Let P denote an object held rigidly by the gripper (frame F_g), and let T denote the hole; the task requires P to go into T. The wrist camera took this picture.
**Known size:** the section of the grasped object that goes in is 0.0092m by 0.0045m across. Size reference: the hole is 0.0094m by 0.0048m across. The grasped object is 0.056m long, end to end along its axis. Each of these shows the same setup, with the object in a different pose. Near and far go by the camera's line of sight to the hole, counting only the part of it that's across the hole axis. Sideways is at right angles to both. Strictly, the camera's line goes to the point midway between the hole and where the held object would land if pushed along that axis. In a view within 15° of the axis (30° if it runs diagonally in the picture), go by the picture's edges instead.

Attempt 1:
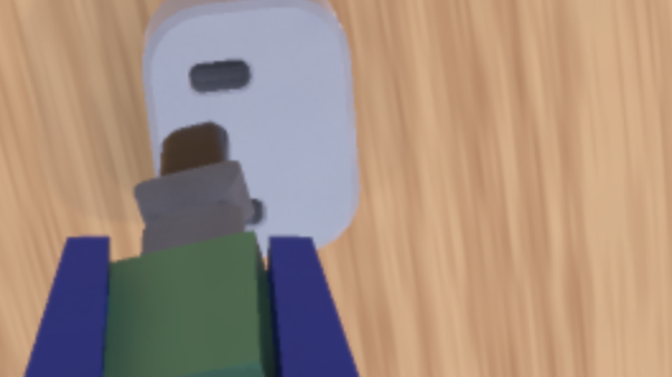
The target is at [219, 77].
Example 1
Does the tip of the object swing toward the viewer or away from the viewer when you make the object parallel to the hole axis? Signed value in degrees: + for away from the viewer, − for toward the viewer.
+8.4
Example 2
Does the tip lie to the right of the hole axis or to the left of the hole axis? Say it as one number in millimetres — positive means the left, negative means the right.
+4.2
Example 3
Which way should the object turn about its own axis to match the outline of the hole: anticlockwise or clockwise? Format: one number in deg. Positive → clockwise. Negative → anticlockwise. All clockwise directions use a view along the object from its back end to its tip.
+9.4
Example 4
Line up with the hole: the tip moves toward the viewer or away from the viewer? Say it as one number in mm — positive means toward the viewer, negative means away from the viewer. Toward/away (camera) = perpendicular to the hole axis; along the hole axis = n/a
+0.1
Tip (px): [195, 135]
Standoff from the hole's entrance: 24.1 mm

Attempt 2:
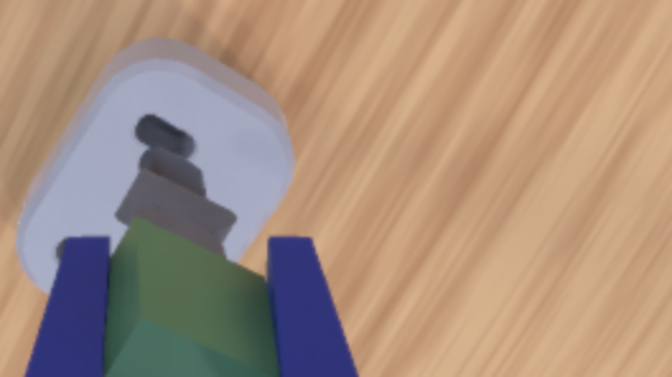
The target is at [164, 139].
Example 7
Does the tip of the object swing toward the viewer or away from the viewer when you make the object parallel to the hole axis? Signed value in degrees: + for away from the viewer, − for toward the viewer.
+1.9
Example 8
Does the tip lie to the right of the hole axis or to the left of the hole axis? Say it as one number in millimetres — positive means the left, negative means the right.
-0.7
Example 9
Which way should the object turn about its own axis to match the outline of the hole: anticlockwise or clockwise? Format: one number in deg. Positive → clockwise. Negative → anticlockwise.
+3.4
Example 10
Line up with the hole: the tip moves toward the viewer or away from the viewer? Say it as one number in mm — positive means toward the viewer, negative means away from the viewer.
-1.2
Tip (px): [169, 164]
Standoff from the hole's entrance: 13.5 mm

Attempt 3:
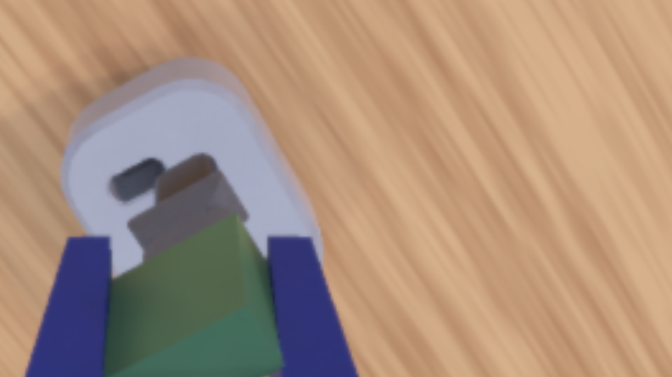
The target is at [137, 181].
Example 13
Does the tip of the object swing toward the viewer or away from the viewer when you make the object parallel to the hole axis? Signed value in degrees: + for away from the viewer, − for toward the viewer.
0.0
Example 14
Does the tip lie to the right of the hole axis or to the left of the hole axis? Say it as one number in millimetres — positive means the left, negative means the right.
-7.1
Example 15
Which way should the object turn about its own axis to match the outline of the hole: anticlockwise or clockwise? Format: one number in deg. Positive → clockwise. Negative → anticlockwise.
+1.0
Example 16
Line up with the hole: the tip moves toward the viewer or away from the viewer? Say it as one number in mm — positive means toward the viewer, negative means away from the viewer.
-9.8
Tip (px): [186, 172]
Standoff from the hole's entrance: 20.9 mm

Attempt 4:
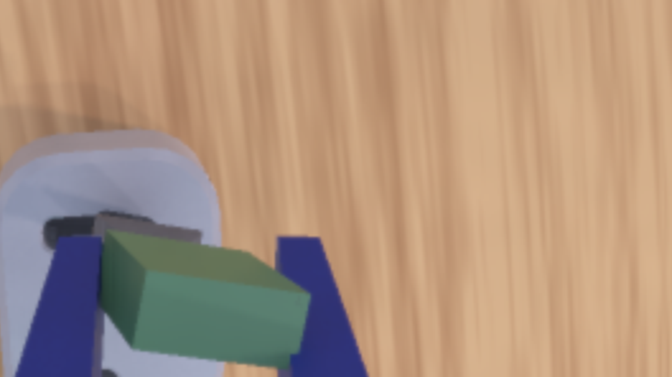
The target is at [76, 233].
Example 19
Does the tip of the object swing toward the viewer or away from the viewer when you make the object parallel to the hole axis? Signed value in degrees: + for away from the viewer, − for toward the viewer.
-5.8
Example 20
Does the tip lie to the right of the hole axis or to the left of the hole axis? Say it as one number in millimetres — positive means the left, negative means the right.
-6.3
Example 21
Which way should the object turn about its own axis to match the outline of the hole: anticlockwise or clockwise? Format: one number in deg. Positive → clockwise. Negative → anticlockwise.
-14.4
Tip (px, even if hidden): [121, 227]
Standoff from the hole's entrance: 0.6 mm

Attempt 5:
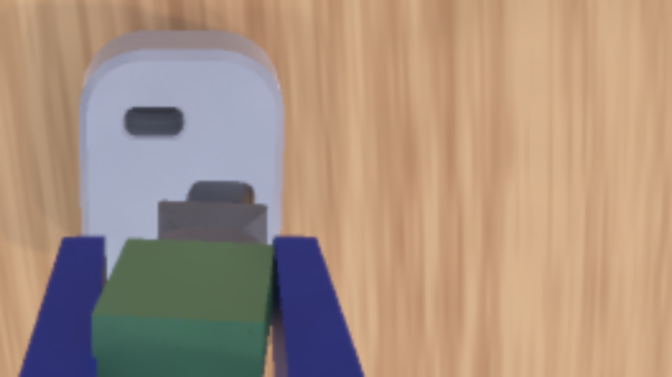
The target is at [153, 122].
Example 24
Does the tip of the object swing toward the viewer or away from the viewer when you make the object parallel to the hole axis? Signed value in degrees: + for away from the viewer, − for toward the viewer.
-5.3
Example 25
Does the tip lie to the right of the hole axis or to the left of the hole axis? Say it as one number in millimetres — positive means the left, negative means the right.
-9.9
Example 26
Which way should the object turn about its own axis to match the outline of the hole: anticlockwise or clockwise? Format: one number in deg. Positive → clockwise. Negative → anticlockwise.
0.0
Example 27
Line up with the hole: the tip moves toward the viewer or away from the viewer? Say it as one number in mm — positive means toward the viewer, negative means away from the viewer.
+1.9
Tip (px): [223, 192]
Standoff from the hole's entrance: 25.0 mm

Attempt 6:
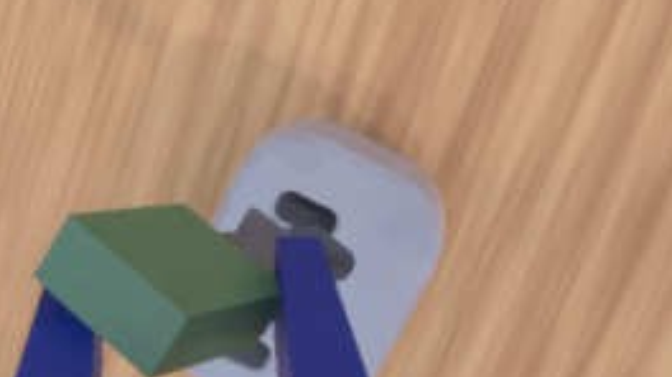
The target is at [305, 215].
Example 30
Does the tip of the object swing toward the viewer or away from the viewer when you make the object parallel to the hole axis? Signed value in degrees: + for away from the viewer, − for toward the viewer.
-2.8
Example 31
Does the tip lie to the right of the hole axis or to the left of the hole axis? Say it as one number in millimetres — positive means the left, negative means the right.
-5.5
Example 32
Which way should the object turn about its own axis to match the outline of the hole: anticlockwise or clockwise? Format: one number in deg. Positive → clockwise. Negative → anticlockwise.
-5.9
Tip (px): [332, 251]
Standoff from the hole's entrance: 10.8 mm

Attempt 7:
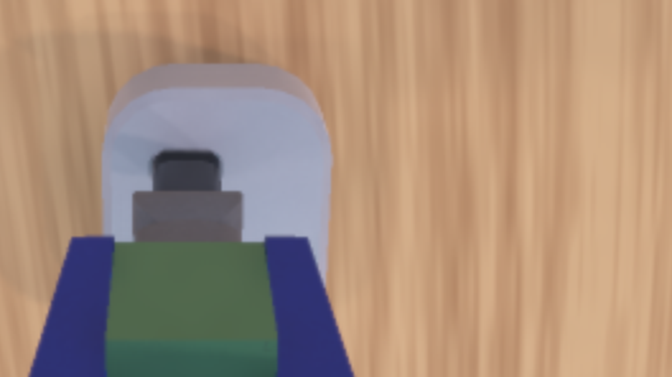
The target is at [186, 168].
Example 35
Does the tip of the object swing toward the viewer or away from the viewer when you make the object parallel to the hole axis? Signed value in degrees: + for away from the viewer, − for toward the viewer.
0.0
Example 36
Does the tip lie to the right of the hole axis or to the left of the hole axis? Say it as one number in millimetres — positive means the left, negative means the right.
0.0
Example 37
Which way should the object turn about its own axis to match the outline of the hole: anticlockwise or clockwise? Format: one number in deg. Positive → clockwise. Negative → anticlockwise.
0.0
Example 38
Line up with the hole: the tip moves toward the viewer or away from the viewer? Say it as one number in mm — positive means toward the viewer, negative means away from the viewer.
0.0
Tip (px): [186, 172]
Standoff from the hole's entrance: 1.3 mm

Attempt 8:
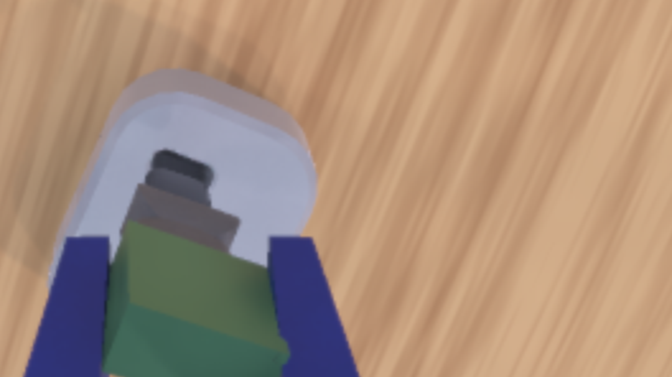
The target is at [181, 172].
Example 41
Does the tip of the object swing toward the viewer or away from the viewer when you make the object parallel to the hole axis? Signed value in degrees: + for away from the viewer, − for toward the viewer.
-3.3
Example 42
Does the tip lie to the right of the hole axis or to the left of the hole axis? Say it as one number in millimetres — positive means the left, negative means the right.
+1.0
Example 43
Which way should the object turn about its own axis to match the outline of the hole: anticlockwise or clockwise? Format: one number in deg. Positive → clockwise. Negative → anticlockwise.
+2.8
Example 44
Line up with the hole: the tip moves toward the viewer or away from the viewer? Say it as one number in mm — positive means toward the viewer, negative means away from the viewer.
-1.5
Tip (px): [175, 184]
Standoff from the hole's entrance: 8.3 mm
